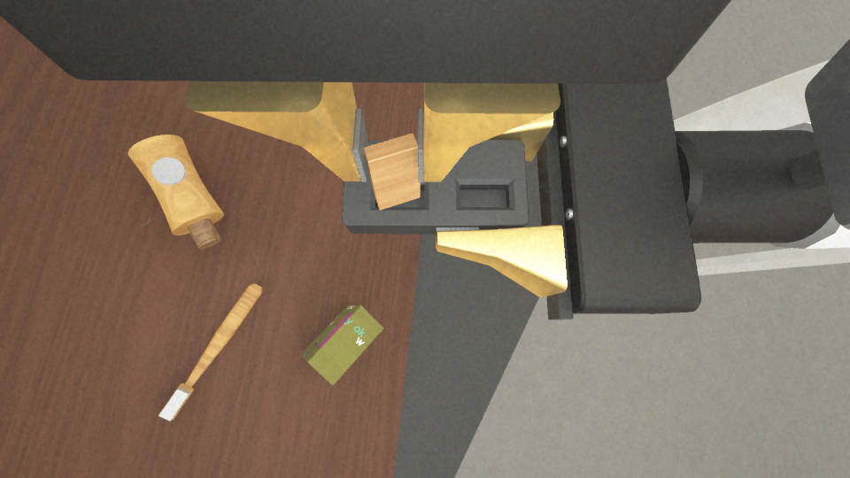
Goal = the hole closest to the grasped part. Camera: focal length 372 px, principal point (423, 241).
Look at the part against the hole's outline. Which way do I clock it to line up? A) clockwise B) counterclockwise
A

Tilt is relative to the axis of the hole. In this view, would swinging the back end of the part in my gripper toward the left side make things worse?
No

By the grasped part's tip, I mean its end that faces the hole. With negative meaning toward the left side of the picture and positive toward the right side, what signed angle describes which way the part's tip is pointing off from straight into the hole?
-3°

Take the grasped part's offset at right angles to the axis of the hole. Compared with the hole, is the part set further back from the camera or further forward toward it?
Further forward

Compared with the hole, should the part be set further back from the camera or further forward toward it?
Further back

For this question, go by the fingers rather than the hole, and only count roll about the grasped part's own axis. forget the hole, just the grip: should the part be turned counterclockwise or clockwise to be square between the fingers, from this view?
clockwise

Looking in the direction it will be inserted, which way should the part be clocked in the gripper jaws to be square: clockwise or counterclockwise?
Clockwise

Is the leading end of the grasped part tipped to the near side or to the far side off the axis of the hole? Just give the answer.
near side

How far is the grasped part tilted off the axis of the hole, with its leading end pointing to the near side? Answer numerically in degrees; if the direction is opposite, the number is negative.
7

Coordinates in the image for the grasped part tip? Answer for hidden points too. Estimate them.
(397, 198)

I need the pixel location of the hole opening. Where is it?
(399, 194)

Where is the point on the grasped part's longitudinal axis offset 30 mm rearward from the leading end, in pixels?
(392, 157)

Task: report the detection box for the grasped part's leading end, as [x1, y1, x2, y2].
[376, 186, 418, 209]

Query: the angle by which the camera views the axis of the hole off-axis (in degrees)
20°

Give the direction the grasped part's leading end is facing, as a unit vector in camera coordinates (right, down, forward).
[-0.01, 0.34, 0.94]

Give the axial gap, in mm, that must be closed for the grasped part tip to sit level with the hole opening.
12.0 mm

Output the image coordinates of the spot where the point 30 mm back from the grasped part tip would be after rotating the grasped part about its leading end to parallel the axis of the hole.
(390, 168)

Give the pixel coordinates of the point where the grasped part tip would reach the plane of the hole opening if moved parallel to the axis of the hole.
(399, 207)
